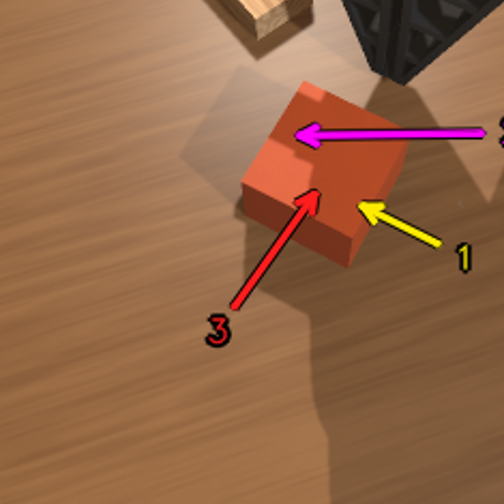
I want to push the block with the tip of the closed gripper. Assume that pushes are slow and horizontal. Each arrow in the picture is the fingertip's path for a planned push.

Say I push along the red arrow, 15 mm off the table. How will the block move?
It slides along with almost no turn.
